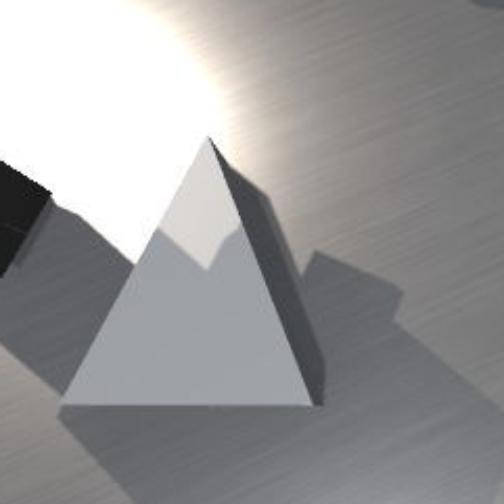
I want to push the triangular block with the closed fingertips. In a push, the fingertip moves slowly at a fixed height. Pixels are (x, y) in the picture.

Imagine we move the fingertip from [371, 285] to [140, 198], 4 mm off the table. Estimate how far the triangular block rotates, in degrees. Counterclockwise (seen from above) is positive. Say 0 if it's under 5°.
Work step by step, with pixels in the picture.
In the picture, it goes mostly left.
The center of mass is at [206, 315]. Projected to the push's height, it's at [213, 318].
The push's line passes above the center of mass.
Pushing left, above the center of mass, turns it counterclockwise.
Answer: 40
